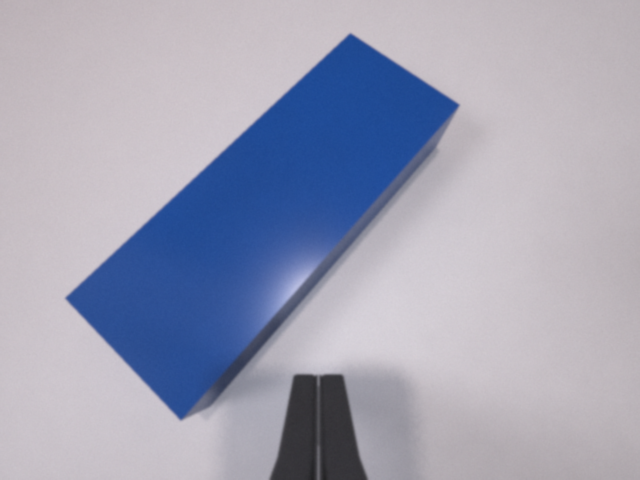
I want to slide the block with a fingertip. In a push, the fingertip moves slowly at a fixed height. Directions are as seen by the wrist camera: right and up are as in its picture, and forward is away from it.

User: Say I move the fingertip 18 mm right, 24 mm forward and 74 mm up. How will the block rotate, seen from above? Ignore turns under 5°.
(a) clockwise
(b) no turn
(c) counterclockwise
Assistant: c

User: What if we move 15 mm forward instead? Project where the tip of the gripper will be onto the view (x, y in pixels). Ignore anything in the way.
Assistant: (318, 374)

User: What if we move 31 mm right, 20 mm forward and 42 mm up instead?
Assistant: (401, 259)

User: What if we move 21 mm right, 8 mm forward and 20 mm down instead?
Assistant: (379, 440)

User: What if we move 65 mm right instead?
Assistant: (518, 392)

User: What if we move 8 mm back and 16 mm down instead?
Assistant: (318, 457)
